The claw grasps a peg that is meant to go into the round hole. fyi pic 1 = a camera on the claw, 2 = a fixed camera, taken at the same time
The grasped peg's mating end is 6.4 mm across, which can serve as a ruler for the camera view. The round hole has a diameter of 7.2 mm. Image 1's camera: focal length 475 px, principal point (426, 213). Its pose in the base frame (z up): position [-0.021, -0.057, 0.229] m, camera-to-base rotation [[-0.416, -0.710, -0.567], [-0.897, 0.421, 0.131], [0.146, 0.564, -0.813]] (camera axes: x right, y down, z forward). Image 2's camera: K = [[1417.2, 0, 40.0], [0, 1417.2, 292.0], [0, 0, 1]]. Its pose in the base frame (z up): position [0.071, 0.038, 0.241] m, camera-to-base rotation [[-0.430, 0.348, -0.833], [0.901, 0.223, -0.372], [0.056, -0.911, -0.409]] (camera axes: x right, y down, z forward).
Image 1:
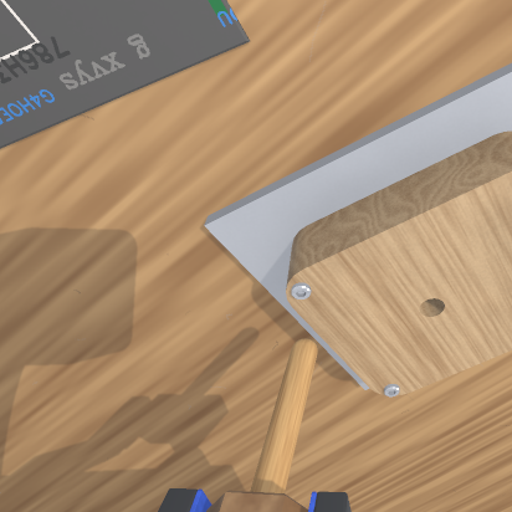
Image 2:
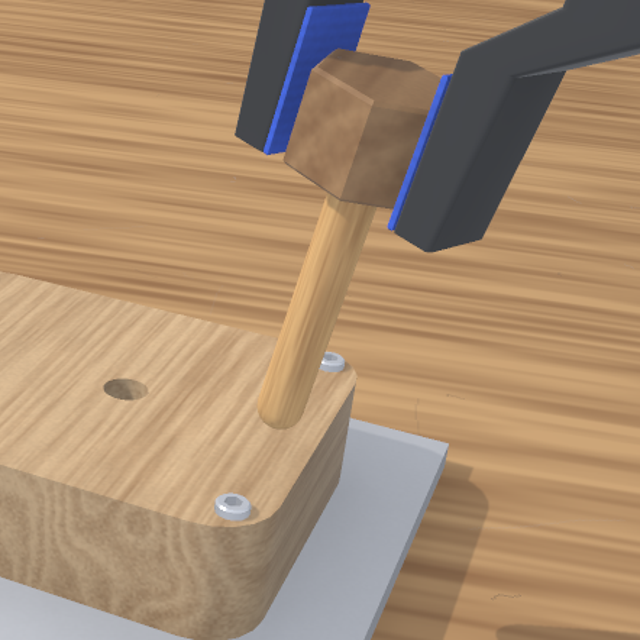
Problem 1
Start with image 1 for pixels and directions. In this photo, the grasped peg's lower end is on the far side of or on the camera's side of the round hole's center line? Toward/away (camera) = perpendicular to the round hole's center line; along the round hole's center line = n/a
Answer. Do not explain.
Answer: Camera's side
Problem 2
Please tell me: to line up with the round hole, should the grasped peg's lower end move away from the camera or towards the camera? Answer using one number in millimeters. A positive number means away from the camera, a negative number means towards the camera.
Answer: 4
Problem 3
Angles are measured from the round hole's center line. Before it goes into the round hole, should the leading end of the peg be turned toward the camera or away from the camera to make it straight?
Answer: away
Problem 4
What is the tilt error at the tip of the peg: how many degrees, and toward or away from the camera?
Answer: 3° toward the camera
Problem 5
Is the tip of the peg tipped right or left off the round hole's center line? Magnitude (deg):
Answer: 9° right
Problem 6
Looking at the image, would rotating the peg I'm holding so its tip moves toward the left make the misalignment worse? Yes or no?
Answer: No
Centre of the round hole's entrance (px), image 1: (432, 307)
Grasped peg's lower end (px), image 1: (307, 341)
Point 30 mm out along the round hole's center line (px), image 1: (452, 402)
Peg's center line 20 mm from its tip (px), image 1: (287, 417)
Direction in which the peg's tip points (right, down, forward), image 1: [0.02, -0.61, 0.79]
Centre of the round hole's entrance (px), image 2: (125, 389)
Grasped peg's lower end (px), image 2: (274, 424)
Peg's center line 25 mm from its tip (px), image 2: (328, 268)
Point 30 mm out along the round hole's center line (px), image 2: (142, 212)
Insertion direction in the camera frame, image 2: [-0.06, 0.91, 0.41]
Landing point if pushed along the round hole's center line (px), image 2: (264, 490)
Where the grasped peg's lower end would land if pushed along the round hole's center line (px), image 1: (309, 310)
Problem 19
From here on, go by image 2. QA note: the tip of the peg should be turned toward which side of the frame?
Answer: Right
